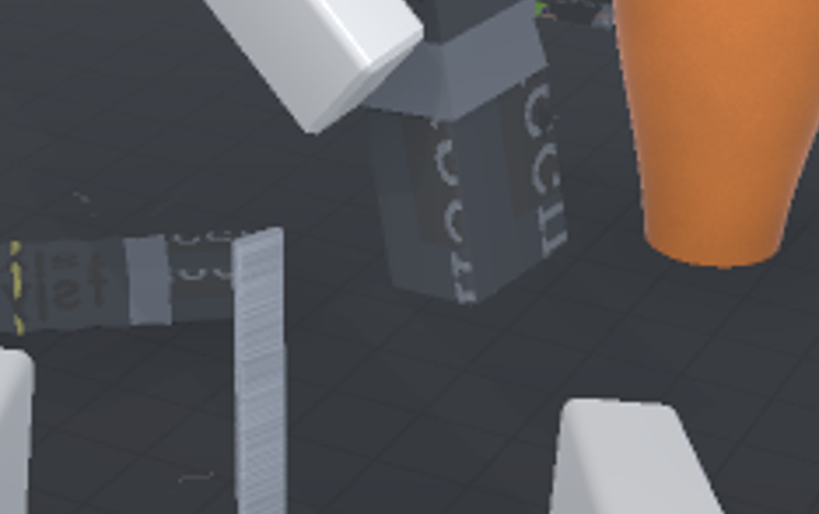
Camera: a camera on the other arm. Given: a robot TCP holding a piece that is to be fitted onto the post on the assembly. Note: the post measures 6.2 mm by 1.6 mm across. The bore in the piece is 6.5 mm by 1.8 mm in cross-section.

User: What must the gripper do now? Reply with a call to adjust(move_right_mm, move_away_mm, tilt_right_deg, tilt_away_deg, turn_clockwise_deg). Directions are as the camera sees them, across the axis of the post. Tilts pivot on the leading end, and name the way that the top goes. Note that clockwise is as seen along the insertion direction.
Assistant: adjust(-22.9, 18.3, 10, -2, 10)
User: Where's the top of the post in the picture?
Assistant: (258, 236)
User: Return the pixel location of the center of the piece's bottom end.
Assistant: (480, 265)
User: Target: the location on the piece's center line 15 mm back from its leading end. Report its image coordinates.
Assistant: (460, 125)
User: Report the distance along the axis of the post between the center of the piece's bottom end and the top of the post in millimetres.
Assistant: 6.1 mm
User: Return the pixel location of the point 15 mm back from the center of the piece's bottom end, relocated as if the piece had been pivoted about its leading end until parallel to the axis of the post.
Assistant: (486, 125)
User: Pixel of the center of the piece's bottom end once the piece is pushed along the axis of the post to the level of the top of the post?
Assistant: (478, 319)
